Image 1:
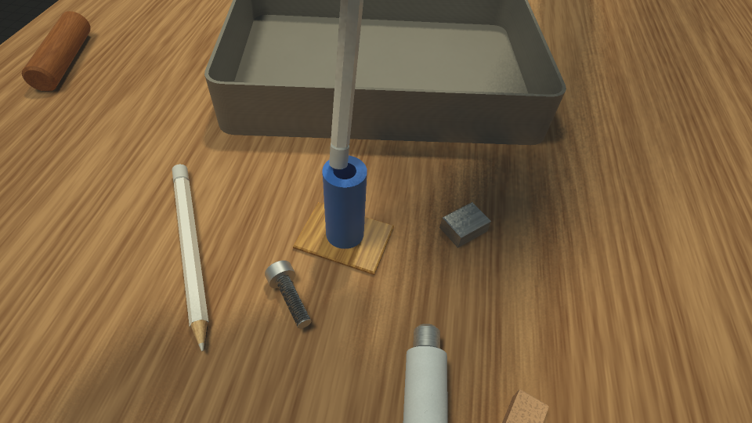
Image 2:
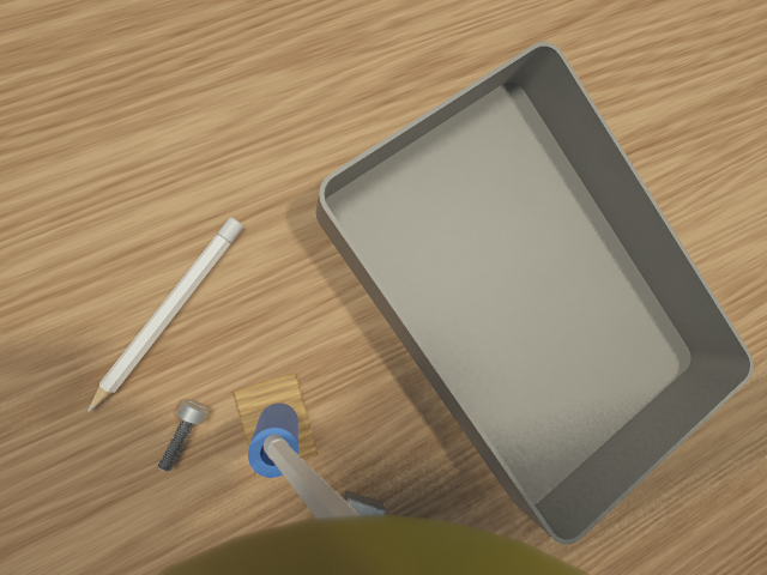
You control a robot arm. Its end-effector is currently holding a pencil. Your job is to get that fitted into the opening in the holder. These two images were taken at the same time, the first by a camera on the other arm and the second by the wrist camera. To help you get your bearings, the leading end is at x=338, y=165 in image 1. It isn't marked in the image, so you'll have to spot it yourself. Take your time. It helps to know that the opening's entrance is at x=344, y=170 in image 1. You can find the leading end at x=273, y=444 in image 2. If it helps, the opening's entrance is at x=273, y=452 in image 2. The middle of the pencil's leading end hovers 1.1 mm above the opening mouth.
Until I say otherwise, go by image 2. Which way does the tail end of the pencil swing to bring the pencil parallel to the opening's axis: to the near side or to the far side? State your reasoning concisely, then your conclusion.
Leading end at x=273, y=444
50 mm back along its center line: x=299, y=473
If it were straight, that would be at x=265, y=488
The difference has a component of 15.9 px to the near side
At about 2.9 px/mm, that's 15.9 / 2.9 = 5.5 mm
Its tail end leans asin(5.5 / 50) = 6° that way, so its leading end points to the far side
Answer: far side
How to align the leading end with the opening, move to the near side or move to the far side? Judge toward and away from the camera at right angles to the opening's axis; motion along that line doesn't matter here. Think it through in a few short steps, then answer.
Image 2: leading end at x=273, y=444, opening at x=273, y=452
Image 1: leading end at x=338, y=165, opening at x=344, y=170
Let g be the gap along the axis, d the offset away from image 2's camera, and s the offset to the right in image 2
s ≈ -0.6 mm
In image 2 it looks -3.7 mm out along the axis: 0.31 g + 0.95 d = -3.7
In image 1 it looks 2.6 mm out along the axis: 0.69 g - 0.52 d + 0.49 s = 2.6
Solving: g = 1.0 mm, d = -4.2 mm
Answer: far side
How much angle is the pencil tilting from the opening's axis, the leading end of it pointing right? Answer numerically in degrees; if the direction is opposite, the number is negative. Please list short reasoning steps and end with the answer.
Leading end at x=273, y=444
50 mm back along its center line: x=299, y=473
If it were straight, that would be at x=265, y=488
The difference has a component of 30.9 px right
At about 2.85 px/mm, that's 30.9 / 2.85 = 10.8 mm
Its tail end leans asin(10.8 / 50) = 12° that way, so its leading end points left
Answer: -12
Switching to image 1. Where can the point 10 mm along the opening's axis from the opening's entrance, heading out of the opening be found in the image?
x=344, y=156
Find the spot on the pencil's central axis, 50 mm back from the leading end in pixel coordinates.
x=346, y=71
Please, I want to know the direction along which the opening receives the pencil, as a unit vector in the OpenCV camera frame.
[-0.05, 0.63, 0.78]
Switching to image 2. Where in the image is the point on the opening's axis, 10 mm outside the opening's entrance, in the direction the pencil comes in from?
x=272, y=460
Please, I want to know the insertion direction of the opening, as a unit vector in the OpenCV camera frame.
[-0.19, 0.05, 0.98]
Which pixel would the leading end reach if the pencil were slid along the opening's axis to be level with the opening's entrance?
x=273, y=443
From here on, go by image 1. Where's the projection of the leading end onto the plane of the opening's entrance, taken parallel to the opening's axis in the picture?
x=338, y=167
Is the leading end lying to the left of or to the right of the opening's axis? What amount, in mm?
left, 3.3 mm
